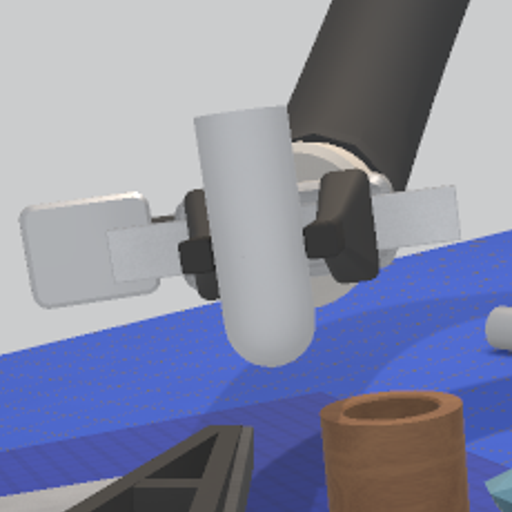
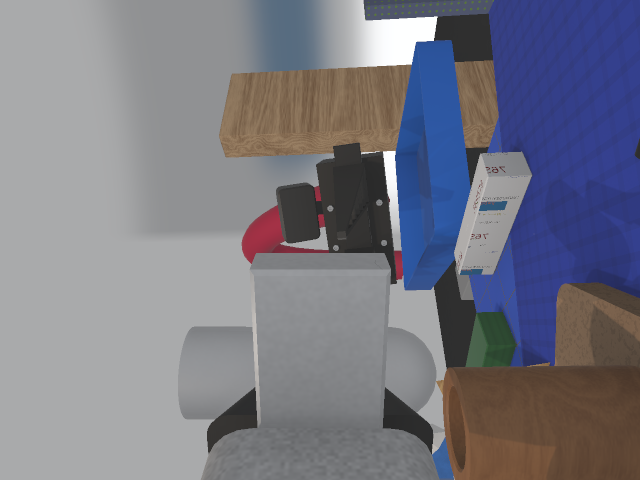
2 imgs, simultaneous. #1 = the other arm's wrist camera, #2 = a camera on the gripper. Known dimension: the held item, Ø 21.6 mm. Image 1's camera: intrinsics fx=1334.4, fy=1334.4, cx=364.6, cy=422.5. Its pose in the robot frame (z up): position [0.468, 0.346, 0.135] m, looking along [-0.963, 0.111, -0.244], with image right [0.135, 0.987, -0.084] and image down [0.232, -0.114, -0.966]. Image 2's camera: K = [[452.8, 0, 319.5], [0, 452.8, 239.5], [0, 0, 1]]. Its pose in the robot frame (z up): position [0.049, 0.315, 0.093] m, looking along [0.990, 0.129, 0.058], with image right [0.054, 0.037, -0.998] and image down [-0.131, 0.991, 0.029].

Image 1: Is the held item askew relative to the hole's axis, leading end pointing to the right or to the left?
Right

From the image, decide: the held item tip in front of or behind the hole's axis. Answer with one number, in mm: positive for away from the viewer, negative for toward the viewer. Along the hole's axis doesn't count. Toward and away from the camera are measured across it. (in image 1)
15.0

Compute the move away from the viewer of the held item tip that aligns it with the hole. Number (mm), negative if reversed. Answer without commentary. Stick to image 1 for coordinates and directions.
-15.0

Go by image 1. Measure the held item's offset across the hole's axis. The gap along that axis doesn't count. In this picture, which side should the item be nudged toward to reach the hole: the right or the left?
It should be nudged toward the right.

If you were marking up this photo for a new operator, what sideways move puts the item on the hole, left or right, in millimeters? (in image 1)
Right, 25.7 mm

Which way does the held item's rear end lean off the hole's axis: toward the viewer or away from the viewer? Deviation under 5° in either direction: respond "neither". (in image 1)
neither

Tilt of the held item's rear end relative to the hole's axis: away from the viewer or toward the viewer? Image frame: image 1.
Away
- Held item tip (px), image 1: (276, 365)
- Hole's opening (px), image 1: (390, 407)
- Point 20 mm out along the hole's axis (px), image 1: (383, 321)
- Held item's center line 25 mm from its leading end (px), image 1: (261, 260)
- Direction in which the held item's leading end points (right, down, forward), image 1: [0.13, 0.97, 0.20]
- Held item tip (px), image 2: (434, 371)
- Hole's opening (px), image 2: (454, 426)
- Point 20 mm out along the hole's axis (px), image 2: (385, 426)
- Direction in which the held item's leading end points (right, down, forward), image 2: [1.00, 0.00, 0.00]
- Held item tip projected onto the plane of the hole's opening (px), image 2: (472, 371)
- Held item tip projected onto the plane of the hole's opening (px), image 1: (280, 402)
